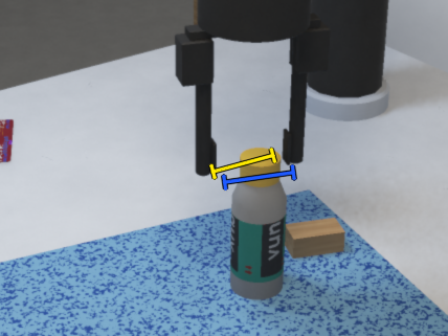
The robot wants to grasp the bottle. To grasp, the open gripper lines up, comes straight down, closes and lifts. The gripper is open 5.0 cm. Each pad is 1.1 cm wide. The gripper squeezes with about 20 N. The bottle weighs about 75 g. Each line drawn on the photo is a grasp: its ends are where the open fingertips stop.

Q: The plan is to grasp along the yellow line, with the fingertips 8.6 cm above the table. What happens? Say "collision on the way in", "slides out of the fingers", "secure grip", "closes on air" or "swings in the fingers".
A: closes on air
